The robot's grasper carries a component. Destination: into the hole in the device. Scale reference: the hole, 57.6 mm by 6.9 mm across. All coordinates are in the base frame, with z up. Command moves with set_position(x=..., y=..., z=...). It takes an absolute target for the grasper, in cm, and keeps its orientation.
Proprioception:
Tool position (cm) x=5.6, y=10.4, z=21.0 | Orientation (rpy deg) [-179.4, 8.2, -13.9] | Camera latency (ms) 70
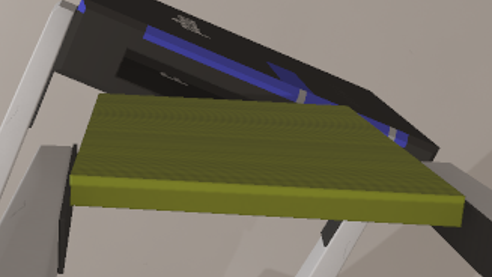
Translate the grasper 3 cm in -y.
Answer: set_position(x=5.6, y=7.4, z=21.0)
